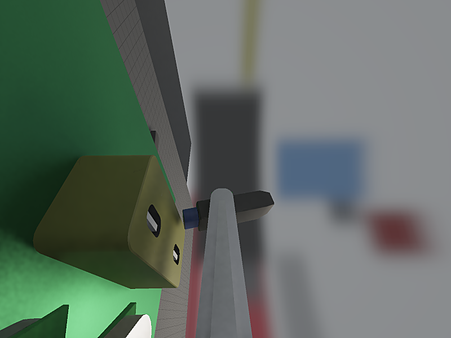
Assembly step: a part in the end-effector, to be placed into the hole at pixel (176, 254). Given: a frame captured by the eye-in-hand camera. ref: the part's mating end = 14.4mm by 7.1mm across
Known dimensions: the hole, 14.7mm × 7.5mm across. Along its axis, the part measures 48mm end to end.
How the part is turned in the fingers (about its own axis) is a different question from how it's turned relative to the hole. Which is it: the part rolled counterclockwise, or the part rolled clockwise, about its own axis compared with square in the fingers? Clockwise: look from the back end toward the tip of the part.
Counterclockwise
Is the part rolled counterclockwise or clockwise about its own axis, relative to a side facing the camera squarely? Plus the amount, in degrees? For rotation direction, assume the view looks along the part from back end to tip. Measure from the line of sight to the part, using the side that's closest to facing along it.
Clockwise, 22°
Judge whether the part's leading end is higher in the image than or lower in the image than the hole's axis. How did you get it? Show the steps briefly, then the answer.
Tip at [183, 219], hole at [176, 254]
Gap along the axis ≈ 2.7 mm
Pushed straight in, it lands at [178, 219]
Its miss has a component of 34.8 px up in the image
Scale that way ≈ 2.15 px/mm
Offset = 34.8 / 2.15 = 16.2 mm
Final answer: Higher
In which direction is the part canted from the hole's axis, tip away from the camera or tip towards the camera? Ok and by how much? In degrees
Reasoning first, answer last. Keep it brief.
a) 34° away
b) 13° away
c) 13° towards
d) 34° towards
If it were straight, the part would be seen about 79° from end-on
It's seen about 92° from end-on
Its back end leans 92 - 79 = 13° away from the camera, so its tip points towards the camera
Final answer: c
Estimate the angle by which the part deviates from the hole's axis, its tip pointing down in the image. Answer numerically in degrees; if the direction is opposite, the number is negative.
11
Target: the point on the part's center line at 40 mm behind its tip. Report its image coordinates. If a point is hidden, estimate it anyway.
[255, 205]
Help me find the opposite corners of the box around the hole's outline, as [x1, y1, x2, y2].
[173, 244, 179, 265]
